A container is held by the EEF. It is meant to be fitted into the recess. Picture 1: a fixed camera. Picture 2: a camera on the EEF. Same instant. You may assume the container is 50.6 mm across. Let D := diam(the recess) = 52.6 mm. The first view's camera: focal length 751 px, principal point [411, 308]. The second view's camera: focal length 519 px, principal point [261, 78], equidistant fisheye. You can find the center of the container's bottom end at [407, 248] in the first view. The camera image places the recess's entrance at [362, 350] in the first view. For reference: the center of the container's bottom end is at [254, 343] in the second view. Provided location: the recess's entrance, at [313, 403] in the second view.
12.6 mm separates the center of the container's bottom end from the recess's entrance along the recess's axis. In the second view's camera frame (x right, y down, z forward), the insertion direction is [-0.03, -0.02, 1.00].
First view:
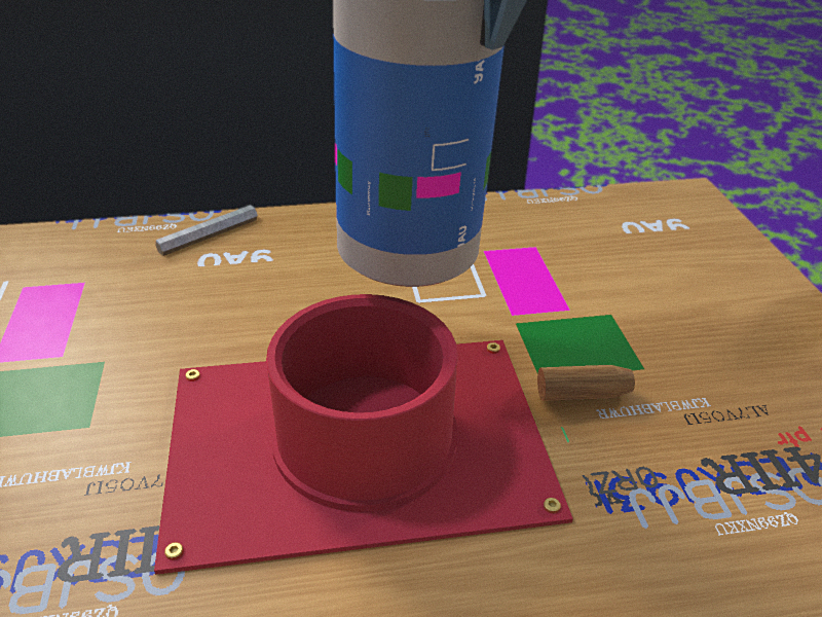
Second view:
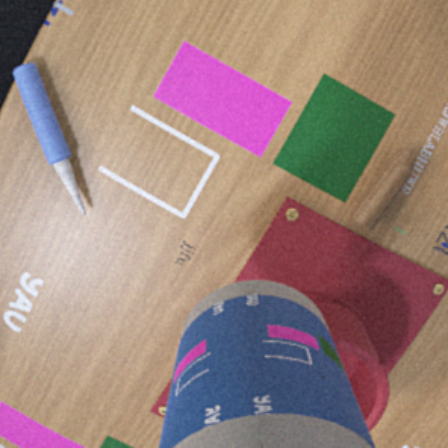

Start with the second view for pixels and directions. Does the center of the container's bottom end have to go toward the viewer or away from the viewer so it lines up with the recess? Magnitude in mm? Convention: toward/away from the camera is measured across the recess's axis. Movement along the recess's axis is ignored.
away, 40 mm
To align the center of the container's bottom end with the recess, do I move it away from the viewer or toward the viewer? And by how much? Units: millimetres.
away, 40 mm
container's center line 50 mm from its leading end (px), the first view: [414, 116]
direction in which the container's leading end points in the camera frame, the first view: [-0.05, 0.79, 0.61]
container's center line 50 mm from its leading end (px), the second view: [262, 432]
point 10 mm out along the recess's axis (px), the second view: [316, 418]
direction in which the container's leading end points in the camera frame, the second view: [-0.05, 0.00, 1.00]
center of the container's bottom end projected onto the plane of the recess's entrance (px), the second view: [254, 326]
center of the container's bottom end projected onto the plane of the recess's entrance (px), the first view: [407, 277]
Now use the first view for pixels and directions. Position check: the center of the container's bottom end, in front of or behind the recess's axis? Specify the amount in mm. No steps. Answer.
behind, 41 mm
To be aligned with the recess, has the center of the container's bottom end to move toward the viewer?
yes
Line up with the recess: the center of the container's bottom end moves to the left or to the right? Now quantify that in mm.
left, 16 mm
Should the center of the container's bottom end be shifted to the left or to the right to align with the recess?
left
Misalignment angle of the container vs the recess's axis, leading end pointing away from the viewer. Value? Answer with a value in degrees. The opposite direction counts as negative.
0.0
